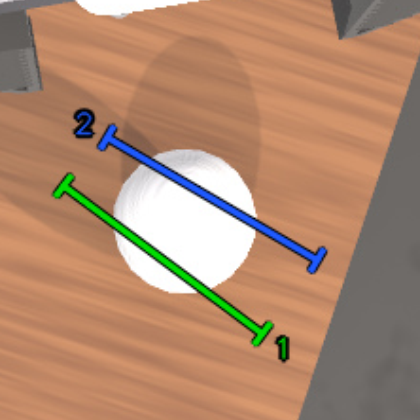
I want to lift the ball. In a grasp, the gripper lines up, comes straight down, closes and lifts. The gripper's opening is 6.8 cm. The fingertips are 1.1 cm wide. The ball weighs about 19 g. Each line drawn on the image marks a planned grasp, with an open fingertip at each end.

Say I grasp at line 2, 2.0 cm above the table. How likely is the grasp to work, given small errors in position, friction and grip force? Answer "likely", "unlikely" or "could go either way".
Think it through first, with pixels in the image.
Open fingertips: (107, 137) and (317, 260)
Way in: clear.
The fingers overlap it by 1.8 cm from their tips.
Width at the pads: 3.7 cm
Once gripped, the pads press on it about 10° from head-on.
Weight: about 19 g
Center of mass: (184, 221), 0.9 cm horizontally from the middle of where it's gripped
The pads can hold that.
Answer: likely
